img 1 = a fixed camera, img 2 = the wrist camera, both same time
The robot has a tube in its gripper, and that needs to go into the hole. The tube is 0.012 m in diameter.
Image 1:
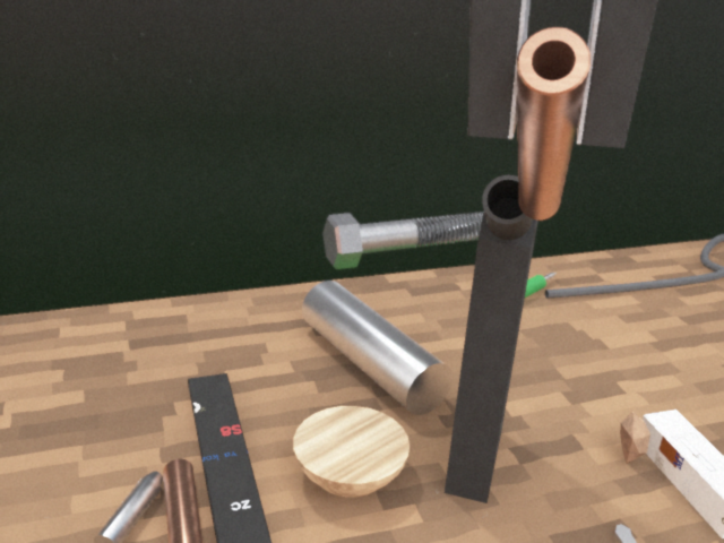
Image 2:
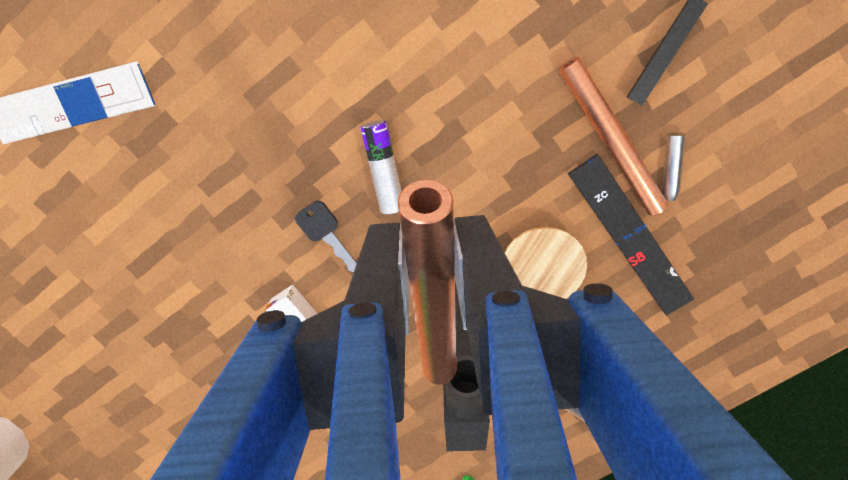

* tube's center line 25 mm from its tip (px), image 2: (437,339)
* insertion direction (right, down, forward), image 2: [0.05, 0.57, 0.82]
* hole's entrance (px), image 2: (466,376)
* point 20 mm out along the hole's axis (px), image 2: (466,354)
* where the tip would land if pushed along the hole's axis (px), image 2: (440,375)
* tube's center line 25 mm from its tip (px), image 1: (541,177)
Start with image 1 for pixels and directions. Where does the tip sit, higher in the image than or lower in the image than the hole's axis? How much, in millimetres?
2.4 mm lower
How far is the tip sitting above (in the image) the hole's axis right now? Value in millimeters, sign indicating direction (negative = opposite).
-2.4
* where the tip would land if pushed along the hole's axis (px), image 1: (538,205)
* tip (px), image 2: (439,368)
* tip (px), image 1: (539,200)
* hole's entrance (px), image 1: (507,199)
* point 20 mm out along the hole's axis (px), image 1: (506,182)
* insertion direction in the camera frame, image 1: [0.20, 0.14, 0.97]
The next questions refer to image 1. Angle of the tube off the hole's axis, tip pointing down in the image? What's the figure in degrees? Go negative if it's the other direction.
0
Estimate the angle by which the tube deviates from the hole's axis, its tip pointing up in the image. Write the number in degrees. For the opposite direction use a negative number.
0
